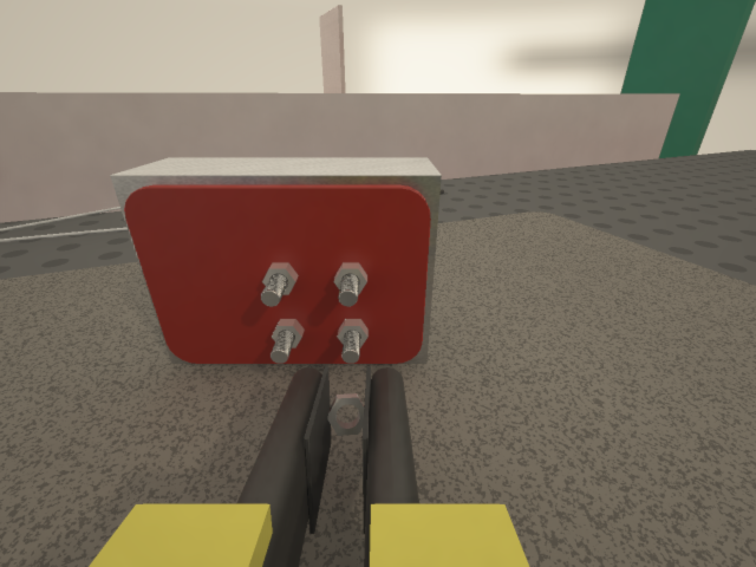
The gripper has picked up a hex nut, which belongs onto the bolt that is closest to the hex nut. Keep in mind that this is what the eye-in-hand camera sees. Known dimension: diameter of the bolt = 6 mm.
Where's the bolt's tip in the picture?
(350, 357)

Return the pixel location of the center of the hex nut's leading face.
(347, 411)

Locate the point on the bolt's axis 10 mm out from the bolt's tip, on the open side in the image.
(348, 377)

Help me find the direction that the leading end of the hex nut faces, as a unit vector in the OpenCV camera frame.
[-0.11, 0.08, 0.99]

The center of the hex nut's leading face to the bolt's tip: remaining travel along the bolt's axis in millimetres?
23.1 mm

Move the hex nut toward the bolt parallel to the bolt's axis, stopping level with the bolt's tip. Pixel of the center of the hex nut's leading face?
(352, 358)

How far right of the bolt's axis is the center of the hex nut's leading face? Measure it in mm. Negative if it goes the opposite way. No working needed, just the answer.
+0.7

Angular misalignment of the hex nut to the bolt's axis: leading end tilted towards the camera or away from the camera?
Away

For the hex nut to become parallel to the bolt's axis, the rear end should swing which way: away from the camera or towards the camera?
Away

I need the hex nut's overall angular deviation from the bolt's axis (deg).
32.4 degrees
